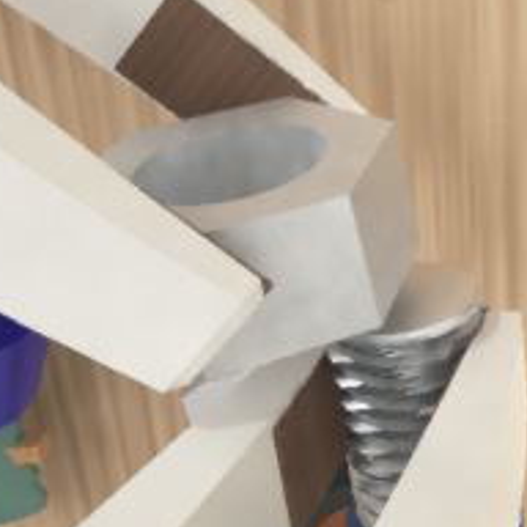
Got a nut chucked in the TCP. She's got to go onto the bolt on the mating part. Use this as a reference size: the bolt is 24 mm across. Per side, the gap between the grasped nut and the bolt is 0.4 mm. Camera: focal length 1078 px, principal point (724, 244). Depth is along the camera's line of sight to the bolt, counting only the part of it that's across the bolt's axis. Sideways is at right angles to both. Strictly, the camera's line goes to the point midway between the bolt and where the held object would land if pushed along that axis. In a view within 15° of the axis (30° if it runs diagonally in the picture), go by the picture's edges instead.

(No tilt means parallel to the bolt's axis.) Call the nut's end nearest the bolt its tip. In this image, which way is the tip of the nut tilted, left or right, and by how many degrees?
Right, 4 degrees

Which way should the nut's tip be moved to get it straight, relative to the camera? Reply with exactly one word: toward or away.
toward

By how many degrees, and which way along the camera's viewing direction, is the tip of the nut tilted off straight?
2° away from the camera

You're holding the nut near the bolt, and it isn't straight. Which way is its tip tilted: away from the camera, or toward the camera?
away

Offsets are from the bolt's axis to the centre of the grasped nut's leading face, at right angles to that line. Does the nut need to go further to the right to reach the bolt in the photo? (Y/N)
Y
